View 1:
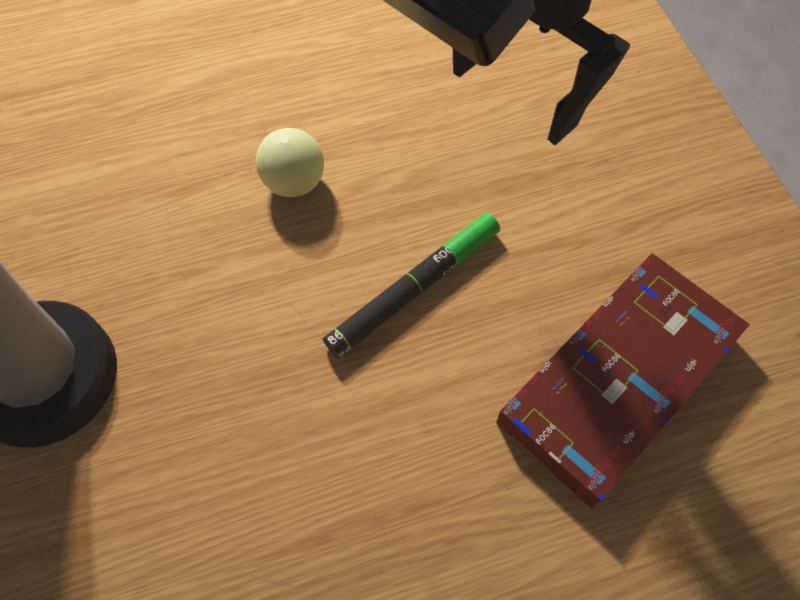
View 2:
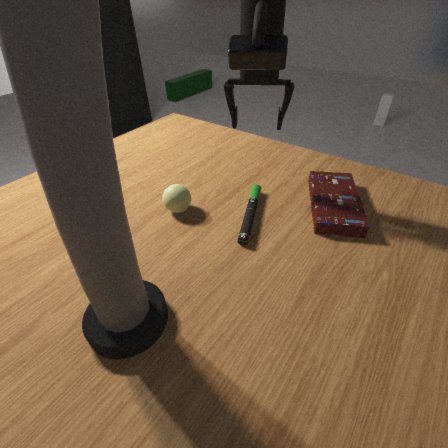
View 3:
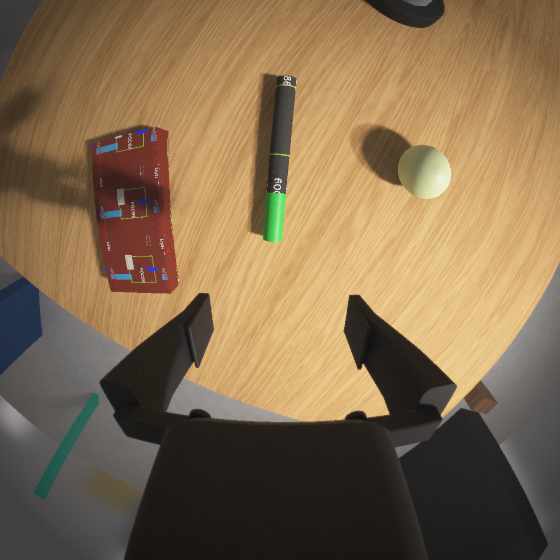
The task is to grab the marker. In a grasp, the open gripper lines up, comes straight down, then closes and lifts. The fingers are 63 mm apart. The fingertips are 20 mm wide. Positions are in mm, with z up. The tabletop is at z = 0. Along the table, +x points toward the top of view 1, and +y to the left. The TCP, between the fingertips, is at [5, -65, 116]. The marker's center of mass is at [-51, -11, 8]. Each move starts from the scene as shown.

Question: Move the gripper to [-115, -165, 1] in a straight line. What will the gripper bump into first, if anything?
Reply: The box

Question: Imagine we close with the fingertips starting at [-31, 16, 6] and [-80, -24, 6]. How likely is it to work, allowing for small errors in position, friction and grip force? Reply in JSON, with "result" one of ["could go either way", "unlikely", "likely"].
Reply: {"result": "likely"}

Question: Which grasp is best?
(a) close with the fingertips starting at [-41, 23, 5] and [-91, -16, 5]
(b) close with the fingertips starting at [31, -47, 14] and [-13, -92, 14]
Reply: (a)
